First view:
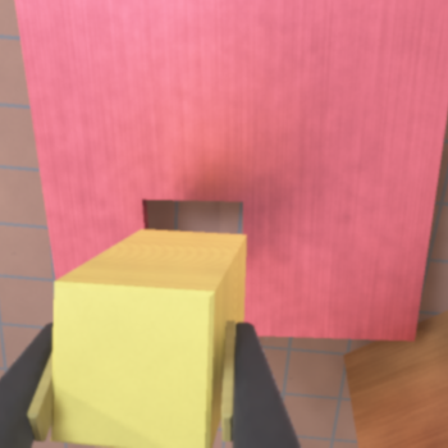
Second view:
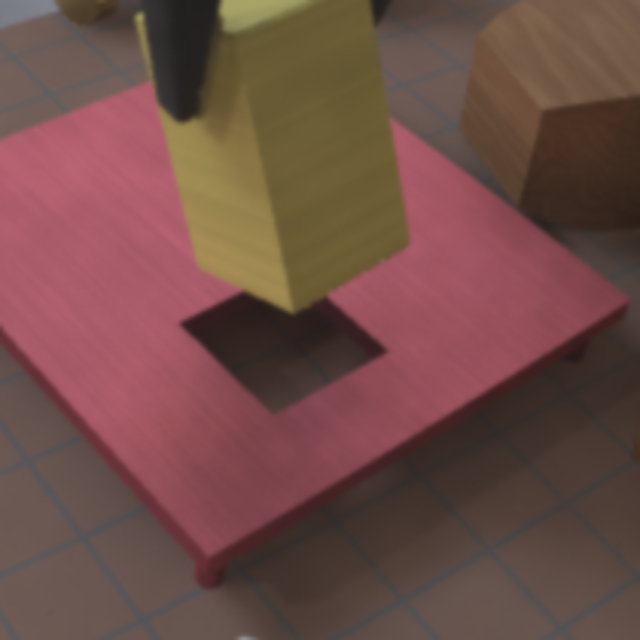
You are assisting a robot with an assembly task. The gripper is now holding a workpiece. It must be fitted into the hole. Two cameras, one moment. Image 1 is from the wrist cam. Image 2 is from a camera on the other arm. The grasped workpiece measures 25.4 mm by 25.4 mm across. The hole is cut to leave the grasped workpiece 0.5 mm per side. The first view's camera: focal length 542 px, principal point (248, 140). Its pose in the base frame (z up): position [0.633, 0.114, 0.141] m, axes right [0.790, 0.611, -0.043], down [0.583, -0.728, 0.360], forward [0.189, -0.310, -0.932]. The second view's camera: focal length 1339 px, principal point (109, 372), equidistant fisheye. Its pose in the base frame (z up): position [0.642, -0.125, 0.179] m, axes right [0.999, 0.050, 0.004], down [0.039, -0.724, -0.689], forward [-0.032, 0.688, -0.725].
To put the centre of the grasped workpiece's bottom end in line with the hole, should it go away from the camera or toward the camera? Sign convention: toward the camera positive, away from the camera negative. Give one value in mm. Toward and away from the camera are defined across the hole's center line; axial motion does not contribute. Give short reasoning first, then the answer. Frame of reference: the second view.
The second view: tip at (303, 259), hole at (283, 337)
The first view: tip at (192, 284), hole at (193, 244)
Let g be the gap along the axis, d the offset away from the second view's camera, and s the offset to the right in the second view
s ≈ 1.6 mm
In the second view it looks 13.1 mm out along the axis: 0.71 g + 0.7 d = 13.1
In the first view it looks 9.2 mm out along the axis: 0.54 g - 0.72 d + 0.44 s = 9.2
Solving: g = 17.3 mm, d = 1.2 mm
=> 1.2
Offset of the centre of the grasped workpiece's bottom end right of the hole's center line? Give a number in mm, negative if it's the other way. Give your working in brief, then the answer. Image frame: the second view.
Tip at (303, 259), hole at (283, 337)
Gap along the axis ≈ 17.1 mm
Pushed straight in, it lands at (293, 333)
Its miss has a component of 9.3 px right
Scale that way ≈ 5.74 px/mm
Offset = 9.3 / 5.74 = 1.6 mm
=> 1.6
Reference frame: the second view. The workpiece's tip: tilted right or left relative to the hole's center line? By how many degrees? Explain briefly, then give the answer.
Tip at (303, 259)
30 mm back along its center line: (269, 93)
If it were straight, that would be at (323, 111)
The difference has a component of 56.8 px left
At about 6.54 px/mm, that's 56.8 / 6.54 = 8.7 mm
Its back end leans asin(8.7 / 30) = 17° that way, so its tip points right
=> 17 deg right
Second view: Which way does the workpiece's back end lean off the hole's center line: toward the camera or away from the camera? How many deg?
12 deg away
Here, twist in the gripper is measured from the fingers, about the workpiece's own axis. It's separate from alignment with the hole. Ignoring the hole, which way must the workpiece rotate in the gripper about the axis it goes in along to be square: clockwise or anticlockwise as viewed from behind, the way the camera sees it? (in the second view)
anticlockwise
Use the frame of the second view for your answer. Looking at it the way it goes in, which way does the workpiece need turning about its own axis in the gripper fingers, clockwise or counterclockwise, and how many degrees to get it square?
2° counterclockwise
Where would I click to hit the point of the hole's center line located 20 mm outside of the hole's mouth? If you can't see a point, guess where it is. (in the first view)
(182, 290)
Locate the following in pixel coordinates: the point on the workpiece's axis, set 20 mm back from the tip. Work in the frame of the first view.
(171, 312)
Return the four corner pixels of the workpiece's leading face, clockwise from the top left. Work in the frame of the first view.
(144, 231), (243, 237), (240, 337), (142, 330)
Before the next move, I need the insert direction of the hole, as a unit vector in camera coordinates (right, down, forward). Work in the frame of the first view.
[0.04, -0.36, 0.93]
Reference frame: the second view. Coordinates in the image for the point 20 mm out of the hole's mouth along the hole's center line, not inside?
(295, 250)
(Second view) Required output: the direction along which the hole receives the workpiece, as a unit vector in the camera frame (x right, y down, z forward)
[0.00, 0.69, 0.73]
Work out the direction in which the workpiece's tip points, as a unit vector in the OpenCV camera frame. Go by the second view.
[0.24, 0.82, 0.51]
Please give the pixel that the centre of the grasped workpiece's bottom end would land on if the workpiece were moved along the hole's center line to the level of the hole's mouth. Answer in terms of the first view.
(201, 245)
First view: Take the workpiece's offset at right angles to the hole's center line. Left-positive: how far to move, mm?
2.0 mm
